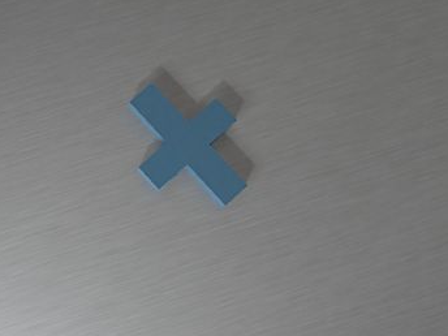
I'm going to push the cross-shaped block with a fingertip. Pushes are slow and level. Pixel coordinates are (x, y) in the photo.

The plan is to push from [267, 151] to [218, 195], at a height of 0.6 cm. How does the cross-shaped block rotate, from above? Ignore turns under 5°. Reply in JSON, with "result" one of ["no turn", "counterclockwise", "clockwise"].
{"result": "clockwise"}
